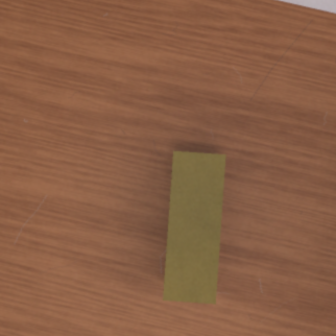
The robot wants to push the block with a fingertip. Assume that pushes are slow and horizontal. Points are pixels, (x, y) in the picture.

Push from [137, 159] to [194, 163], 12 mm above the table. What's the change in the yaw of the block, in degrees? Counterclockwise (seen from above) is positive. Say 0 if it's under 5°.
-20
